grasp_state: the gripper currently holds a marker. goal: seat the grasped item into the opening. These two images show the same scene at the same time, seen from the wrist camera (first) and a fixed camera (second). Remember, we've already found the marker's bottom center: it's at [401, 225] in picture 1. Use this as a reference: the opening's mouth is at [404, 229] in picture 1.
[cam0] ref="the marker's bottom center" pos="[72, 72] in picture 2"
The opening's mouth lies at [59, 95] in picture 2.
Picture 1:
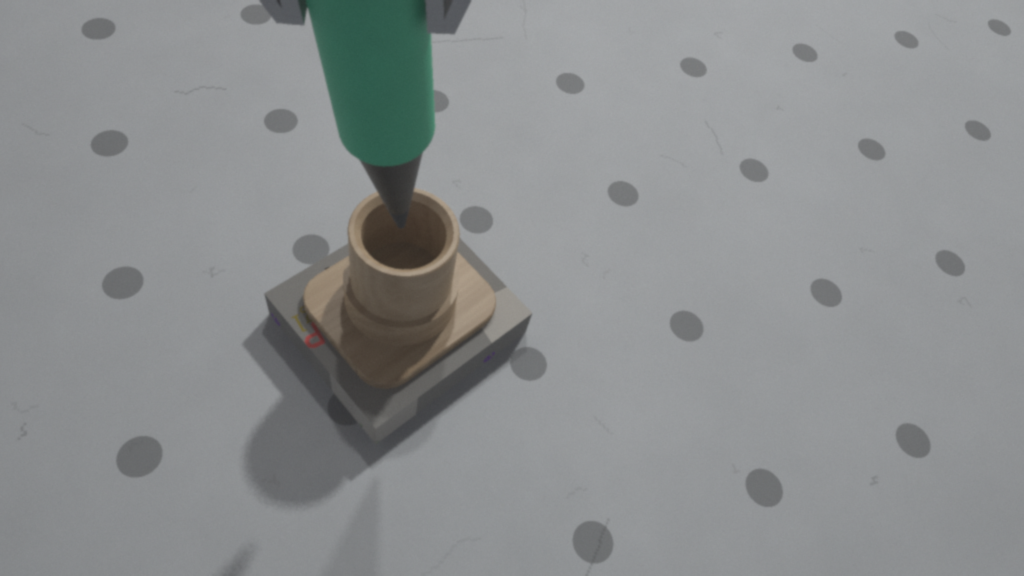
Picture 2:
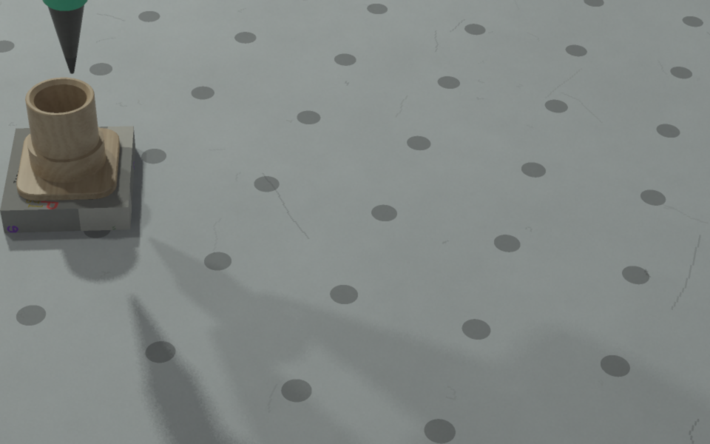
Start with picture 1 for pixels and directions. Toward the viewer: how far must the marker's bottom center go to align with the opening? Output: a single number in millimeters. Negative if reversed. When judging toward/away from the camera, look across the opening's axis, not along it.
-10.2
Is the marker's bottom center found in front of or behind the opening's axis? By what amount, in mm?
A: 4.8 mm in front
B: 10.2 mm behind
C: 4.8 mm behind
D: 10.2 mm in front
D
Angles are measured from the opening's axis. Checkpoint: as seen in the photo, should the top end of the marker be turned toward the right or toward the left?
right
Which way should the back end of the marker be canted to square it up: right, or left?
It should be canted right.
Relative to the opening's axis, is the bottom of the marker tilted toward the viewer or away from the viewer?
Away
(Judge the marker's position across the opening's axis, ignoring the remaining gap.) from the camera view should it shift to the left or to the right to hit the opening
to the right
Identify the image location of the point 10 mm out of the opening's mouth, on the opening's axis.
[405, 206]
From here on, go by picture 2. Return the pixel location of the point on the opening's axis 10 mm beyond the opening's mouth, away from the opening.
[57, 75]
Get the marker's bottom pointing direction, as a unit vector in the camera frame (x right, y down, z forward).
[-0.11, 0.66, 0.75]
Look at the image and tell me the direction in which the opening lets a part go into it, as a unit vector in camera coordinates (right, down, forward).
[-0.05, 0.76, 0.64]
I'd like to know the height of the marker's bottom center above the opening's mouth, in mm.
16.4 mm
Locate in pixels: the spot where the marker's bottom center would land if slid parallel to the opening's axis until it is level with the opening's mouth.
[76, 105]
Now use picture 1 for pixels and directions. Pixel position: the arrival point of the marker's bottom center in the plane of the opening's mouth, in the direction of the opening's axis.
[399, 262]
